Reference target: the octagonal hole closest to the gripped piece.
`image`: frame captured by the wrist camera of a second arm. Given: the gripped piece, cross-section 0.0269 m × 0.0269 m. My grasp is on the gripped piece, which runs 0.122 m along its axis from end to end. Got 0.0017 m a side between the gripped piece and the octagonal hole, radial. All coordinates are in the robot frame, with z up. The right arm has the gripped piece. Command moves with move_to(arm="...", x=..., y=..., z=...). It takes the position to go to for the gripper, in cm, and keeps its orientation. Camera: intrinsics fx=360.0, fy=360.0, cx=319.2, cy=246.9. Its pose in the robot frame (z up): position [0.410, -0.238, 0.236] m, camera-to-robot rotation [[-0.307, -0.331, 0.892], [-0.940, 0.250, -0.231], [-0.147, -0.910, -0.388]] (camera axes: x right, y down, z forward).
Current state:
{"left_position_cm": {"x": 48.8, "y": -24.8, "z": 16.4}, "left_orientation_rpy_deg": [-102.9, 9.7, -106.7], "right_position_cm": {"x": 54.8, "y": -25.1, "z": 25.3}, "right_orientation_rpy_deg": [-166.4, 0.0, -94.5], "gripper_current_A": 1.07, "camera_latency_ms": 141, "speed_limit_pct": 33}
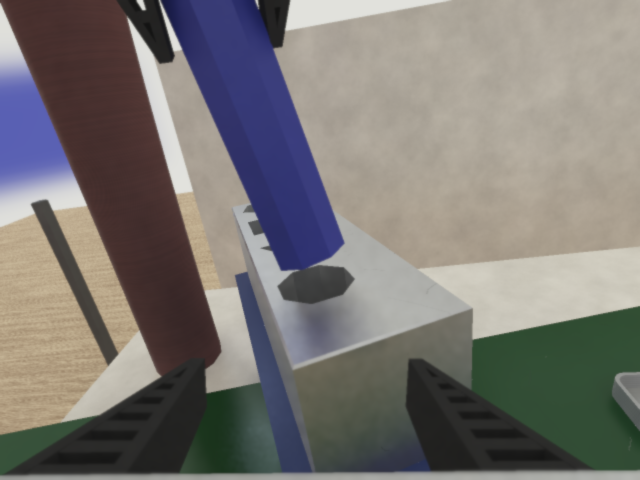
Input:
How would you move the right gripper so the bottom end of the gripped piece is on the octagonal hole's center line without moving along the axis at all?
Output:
move_to(arm="right", x=54.8, y=-25.1, z=25.3)
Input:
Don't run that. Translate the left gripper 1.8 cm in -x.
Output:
move_to(arm="left", x=47.0, y=-24.8, z=16.4)
